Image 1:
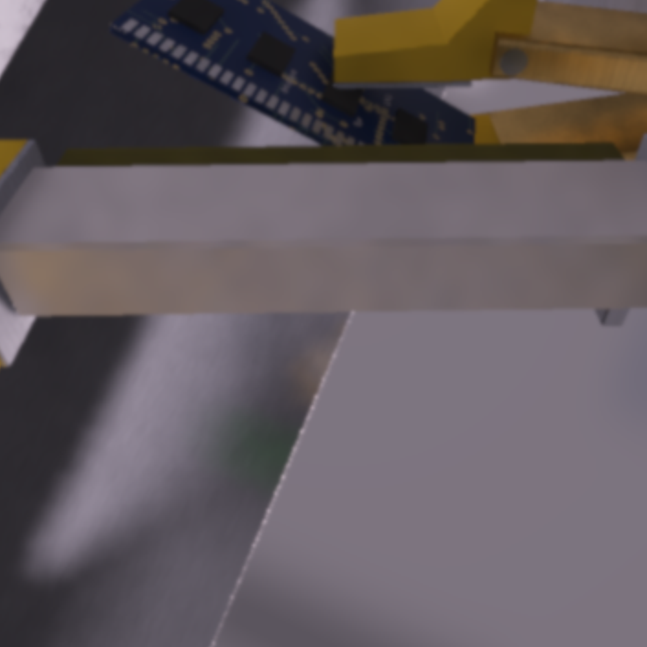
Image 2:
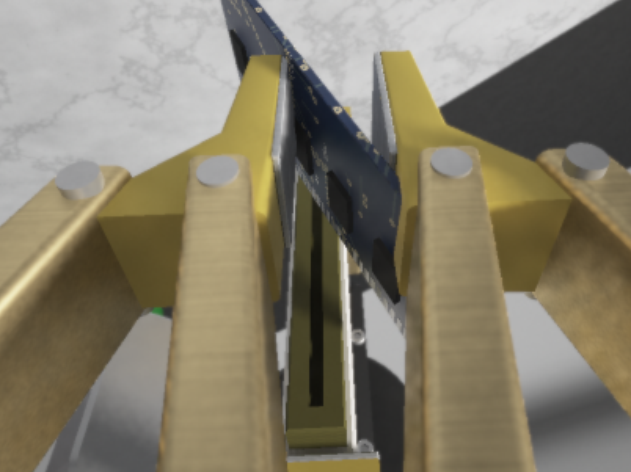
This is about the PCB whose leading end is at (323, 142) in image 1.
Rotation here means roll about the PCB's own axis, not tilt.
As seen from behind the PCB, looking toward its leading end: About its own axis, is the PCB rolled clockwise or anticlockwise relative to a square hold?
anticlockwise

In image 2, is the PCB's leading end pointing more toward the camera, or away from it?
away

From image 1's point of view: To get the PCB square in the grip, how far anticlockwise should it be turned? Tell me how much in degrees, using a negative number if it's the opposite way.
27.7

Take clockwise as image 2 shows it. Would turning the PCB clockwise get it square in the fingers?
yes
